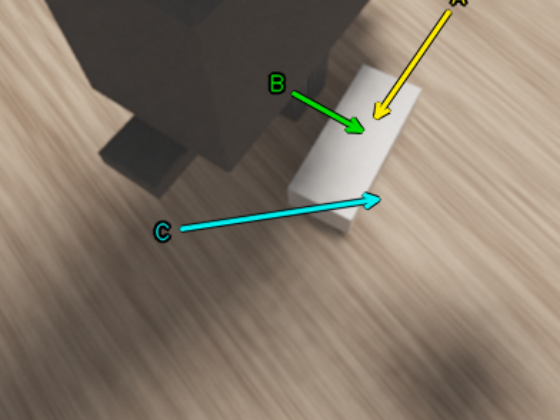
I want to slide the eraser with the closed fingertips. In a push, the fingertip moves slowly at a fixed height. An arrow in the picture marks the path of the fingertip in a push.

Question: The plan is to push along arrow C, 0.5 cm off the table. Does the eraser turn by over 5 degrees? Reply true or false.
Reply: true
